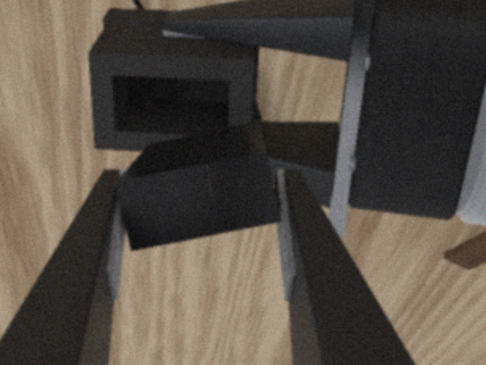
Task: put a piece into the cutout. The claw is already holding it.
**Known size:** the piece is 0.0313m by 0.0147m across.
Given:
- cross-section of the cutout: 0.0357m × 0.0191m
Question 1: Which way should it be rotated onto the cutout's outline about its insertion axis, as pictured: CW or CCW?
CW

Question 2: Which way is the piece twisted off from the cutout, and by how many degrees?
Counterclockwise, 15°

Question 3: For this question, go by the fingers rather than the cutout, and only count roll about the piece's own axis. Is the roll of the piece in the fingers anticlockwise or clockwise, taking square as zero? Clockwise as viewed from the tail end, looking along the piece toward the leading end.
Anticlockwise

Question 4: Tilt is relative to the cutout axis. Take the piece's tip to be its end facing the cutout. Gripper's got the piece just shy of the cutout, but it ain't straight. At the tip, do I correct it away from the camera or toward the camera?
Toward

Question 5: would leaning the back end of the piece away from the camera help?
yes

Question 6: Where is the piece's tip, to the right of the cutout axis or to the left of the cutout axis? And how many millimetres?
Right, 14 mm

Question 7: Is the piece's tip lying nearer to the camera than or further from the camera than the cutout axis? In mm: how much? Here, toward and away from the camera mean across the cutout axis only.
Further, 3 mm

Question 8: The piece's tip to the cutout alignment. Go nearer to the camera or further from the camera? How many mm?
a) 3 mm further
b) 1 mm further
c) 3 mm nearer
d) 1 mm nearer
c
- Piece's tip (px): [208, 158]
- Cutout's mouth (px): [170, 106]
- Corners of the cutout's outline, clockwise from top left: [111, 75], [229, 80], [227, 137], [114, 131]
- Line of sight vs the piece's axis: 9 degrees
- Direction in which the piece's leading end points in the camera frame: [0.06, -0.14, 0.99]
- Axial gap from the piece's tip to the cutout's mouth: 21 mm
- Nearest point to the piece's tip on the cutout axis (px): [161, 138]
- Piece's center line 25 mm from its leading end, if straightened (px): [200, 207]
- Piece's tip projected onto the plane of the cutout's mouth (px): [213, 124]
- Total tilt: 20 degrees
